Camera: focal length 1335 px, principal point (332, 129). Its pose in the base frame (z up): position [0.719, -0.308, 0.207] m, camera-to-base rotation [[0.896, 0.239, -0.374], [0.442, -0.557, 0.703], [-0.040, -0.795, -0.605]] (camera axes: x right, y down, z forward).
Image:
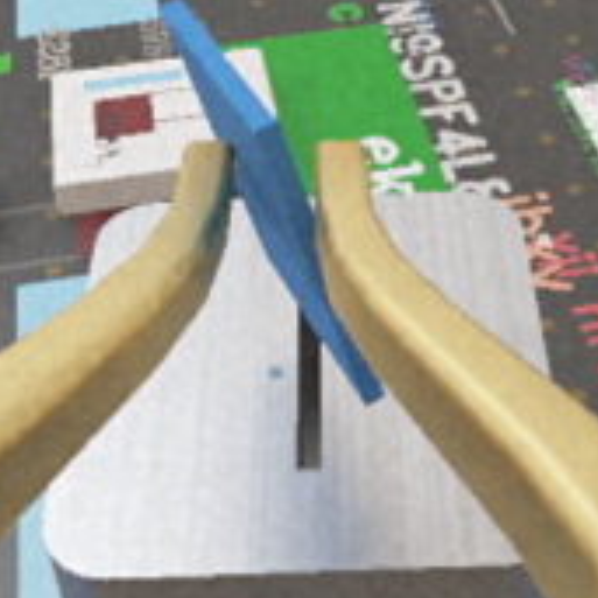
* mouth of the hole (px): (309, 371)
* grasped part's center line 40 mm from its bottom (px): (215, 65)
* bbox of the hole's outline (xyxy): [295, 285, 321, 470]
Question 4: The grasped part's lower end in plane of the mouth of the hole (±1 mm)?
no
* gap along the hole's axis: 12.7 mm
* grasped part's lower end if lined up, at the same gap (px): (304, 302)
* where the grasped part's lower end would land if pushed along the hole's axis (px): (327, 393)
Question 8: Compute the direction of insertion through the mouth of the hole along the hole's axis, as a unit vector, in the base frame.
[0.00, 0.00, -1.00]
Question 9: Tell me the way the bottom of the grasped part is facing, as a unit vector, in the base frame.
[0.22, 0.10, -0.97]
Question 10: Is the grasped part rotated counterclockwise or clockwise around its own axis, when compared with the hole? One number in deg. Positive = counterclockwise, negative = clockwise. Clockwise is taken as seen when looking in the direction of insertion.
24
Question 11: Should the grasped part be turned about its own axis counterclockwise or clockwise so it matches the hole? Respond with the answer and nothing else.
clockwise
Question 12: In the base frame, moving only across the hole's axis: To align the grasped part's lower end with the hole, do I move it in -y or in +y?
+y
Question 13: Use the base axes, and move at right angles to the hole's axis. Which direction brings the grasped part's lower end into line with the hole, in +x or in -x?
-x
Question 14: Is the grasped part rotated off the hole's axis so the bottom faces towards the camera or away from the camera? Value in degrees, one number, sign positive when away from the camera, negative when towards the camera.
-1
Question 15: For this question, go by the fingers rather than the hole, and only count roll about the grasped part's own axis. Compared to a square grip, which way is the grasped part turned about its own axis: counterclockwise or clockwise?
counterclockwise
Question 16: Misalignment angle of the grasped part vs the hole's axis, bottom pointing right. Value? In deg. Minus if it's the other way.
14
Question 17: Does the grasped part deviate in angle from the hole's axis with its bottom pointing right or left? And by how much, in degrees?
right, 14°
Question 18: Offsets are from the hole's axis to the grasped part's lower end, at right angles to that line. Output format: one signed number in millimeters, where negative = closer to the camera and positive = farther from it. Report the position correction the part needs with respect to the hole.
3.9
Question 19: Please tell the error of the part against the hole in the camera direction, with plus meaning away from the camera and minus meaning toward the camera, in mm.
-3.9 mm
